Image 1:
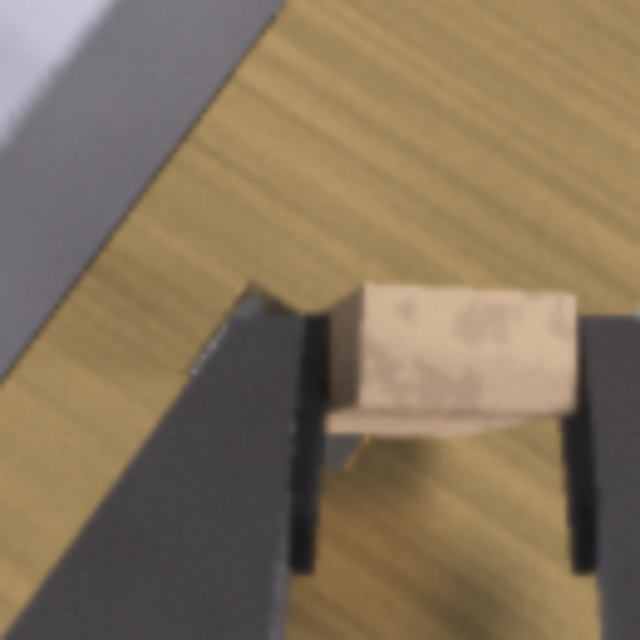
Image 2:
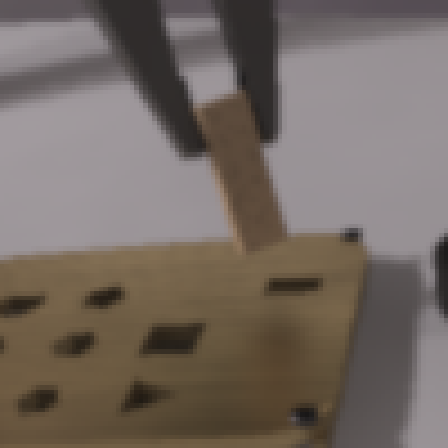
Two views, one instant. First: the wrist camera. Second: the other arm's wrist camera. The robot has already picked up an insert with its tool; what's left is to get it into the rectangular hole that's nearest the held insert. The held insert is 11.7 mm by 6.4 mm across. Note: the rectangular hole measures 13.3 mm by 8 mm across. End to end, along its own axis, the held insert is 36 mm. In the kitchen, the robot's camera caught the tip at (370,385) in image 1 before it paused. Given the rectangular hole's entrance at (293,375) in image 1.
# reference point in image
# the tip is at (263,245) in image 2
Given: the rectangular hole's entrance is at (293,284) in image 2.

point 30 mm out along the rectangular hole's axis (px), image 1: (310,251)
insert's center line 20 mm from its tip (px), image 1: (419,367)
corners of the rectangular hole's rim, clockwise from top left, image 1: (249,279), (402,381), (339,474), (184,369)
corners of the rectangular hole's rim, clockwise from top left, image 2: (270,279), (322,275), (318,290), (263,294)
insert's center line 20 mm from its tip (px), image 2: (238,165)
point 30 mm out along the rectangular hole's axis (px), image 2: (276,167)
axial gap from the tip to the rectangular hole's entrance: 10.8 mm
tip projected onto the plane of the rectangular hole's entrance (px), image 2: (270,286)
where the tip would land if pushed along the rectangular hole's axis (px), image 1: (361,423)
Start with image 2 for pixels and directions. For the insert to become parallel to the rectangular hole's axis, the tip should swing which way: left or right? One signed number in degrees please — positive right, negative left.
-8
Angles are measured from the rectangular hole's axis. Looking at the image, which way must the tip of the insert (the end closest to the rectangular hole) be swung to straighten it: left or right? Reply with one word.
left
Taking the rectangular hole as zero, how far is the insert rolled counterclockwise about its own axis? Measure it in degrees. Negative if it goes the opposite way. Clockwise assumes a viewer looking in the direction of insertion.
33
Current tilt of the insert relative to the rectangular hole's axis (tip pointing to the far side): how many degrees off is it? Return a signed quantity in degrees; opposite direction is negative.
-9
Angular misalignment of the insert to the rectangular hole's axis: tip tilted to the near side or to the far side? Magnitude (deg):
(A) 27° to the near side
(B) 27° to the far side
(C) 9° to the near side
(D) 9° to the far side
C
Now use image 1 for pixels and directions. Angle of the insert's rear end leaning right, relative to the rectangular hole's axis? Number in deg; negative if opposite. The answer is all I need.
5
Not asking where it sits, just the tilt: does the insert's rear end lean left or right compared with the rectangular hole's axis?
right
